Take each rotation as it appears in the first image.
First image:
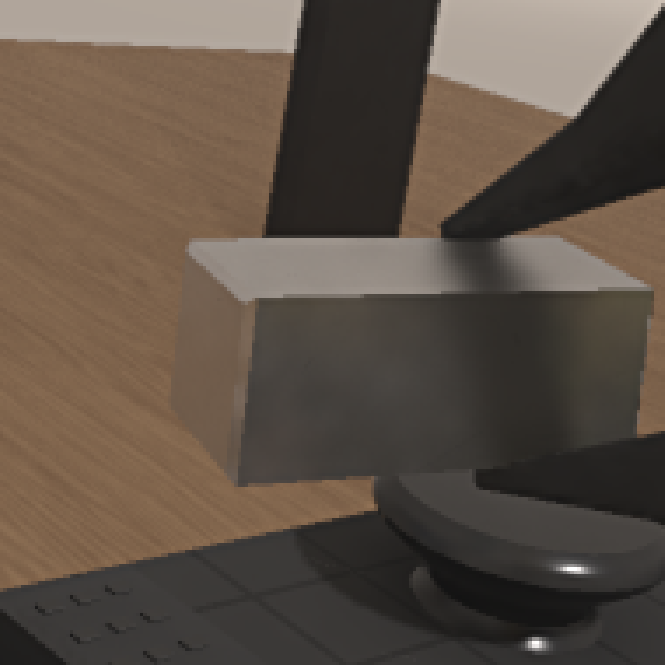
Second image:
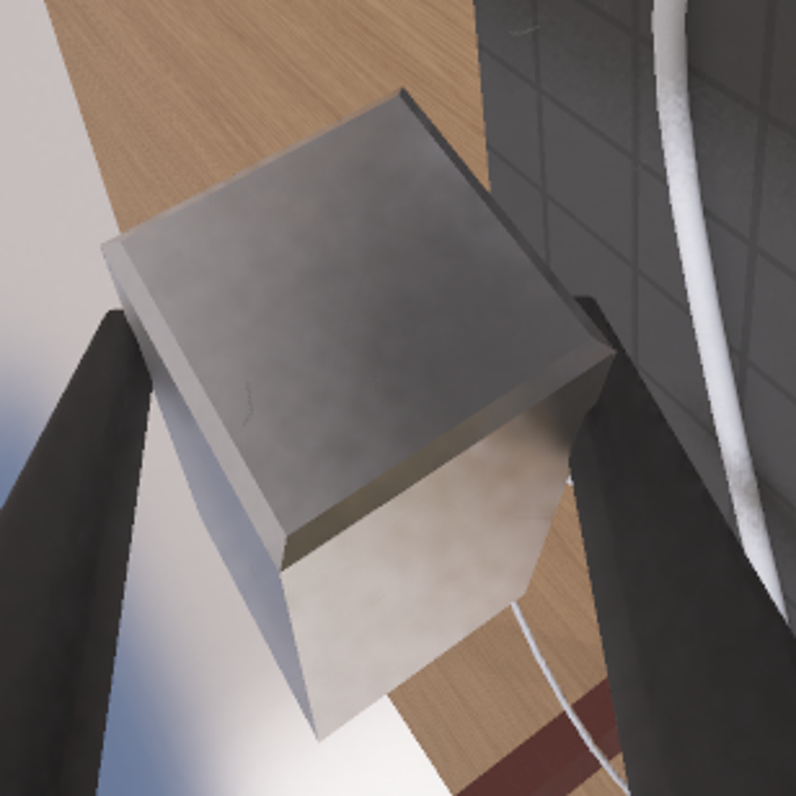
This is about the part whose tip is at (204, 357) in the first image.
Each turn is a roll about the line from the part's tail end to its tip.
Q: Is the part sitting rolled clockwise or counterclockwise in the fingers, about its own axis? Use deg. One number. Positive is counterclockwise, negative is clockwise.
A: -31
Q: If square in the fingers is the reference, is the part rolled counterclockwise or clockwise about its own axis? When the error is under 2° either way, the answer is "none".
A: Clockwise
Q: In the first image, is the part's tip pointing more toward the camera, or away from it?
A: Toward
